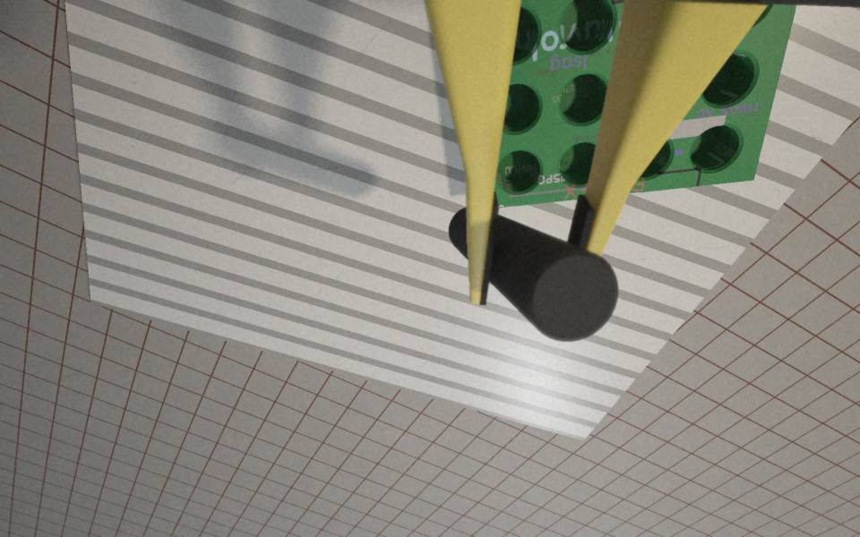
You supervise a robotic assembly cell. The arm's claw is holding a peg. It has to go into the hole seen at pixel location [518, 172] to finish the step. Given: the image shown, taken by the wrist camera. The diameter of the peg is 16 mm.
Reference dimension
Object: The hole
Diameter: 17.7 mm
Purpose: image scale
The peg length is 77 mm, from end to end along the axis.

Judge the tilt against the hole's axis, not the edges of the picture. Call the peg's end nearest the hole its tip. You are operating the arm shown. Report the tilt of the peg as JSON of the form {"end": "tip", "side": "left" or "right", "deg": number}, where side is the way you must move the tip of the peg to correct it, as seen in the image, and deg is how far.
{"end": "tip", "side": "right", "deg": 15}
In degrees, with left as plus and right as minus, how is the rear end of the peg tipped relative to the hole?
-15°
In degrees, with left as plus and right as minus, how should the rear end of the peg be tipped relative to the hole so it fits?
+15°
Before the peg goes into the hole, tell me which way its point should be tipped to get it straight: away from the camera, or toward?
Toward
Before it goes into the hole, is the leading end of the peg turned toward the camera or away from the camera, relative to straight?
away
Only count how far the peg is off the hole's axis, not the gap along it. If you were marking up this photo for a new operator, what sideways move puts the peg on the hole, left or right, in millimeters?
Right, 20.5 mm
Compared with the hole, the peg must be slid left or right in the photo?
Right
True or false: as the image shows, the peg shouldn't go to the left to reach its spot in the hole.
True
